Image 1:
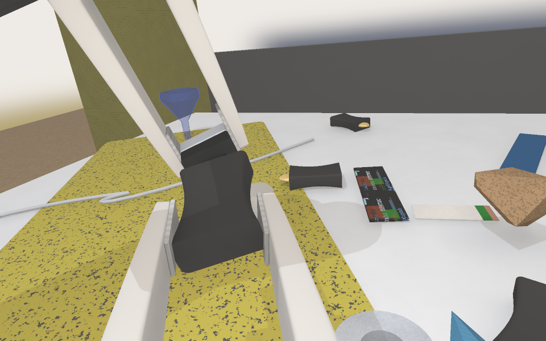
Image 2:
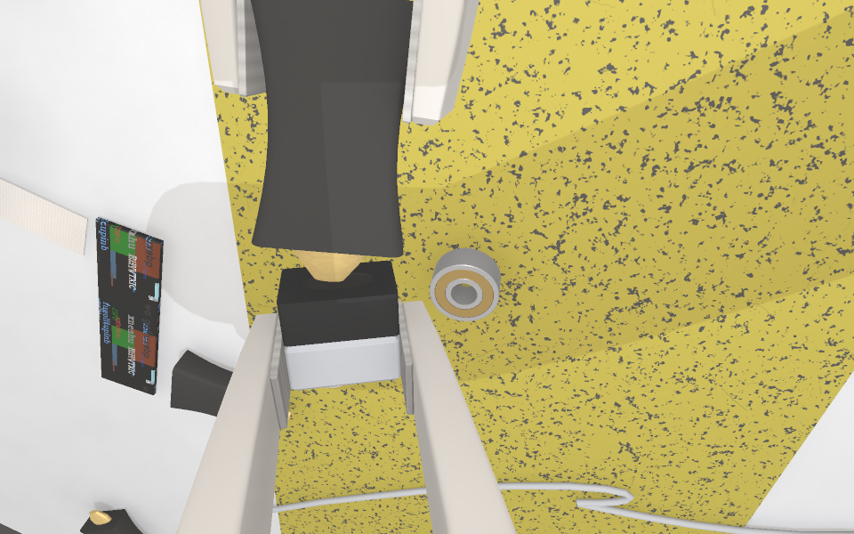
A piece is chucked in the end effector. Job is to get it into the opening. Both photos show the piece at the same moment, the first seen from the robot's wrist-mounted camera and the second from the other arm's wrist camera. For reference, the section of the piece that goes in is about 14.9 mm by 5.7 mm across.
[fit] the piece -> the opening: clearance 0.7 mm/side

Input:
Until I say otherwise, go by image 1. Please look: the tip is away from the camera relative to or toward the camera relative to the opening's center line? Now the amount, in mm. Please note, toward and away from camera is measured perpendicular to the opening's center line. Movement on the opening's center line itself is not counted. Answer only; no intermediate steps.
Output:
0.2 mm toward

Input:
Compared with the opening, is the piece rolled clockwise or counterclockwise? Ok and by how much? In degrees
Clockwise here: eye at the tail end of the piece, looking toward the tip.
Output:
5° clockwise

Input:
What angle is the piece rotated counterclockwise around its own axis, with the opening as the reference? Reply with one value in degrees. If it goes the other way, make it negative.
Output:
-5

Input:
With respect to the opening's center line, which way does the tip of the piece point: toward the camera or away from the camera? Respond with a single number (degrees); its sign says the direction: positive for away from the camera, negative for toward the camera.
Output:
-3

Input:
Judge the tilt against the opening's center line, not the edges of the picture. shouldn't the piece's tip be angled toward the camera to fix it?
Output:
no

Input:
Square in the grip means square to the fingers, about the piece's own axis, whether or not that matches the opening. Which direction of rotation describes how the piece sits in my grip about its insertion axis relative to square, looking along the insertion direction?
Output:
Counterclockwise

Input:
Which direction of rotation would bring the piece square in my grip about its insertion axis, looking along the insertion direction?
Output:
Clockwise

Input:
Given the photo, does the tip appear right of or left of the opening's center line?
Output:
right
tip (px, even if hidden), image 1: (217, 162)
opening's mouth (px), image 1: (213, 163)
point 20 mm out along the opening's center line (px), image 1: (218, 183)
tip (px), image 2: (328, 278)
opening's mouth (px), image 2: (337, 280)
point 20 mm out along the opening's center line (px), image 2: (329, 194)
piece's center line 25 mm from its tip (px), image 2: (334, 167)
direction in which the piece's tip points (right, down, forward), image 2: [-0.12, 0.90, 0.42]
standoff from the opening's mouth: 0.6 mm
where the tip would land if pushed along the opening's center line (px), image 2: (329, 281)
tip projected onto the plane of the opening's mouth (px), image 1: (216, 162)
